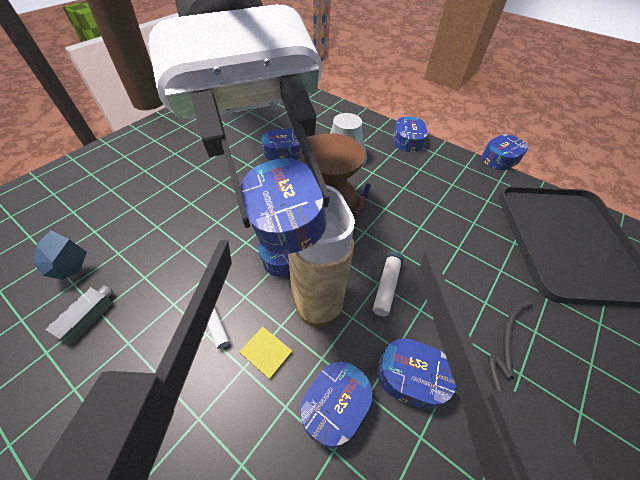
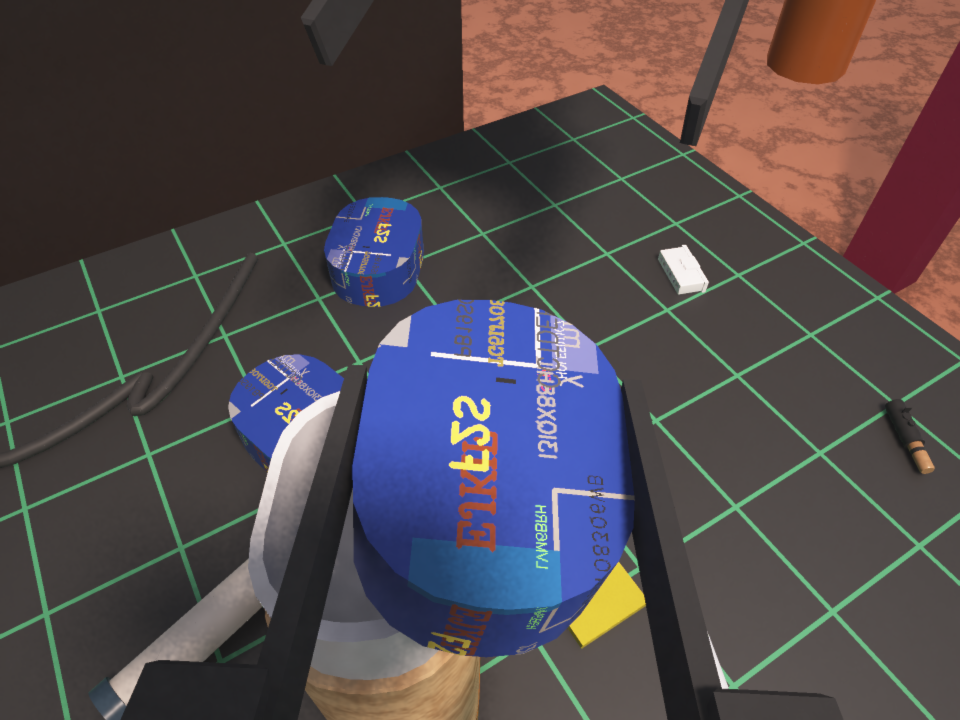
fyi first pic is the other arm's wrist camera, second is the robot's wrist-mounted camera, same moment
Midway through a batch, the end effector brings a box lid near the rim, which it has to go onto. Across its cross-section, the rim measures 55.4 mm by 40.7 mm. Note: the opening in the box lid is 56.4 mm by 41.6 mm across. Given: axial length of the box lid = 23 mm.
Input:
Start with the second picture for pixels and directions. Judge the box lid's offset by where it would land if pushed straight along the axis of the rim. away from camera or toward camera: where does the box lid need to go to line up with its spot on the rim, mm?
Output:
away from camera, 4.9 mm
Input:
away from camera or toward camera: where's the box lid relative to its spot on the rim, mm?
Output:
toward camera, 4.9 mm
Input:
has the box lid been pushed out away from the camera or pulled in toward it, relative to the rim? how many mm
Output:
pulled in toward the camera, 4.9 mm
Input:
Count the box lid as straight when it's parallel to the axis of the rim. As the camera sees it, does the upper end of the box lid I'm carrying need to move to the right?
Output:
No
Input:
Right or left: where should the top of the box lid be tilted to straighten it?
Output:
left
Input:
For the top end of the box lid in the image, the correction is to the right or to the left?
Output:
left
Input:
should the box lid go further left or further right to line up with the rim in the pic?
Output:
further left
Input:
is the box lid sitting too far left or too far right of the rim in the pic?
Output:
too far right
